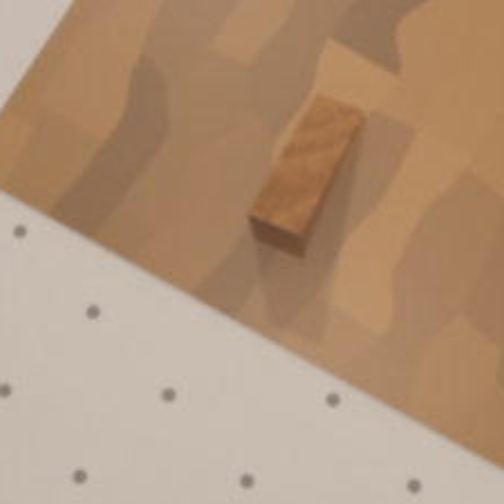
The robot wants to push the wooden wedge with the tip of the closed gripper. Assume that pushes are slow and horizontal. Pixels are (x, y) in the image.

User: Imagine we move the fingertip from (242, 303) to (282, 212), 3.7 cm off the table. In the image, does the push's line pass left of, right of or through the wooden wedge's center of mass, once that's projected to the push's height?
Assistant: Through it

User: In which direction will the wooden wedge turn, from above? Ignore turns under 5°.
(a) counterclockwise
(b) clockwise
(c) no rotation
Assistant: c
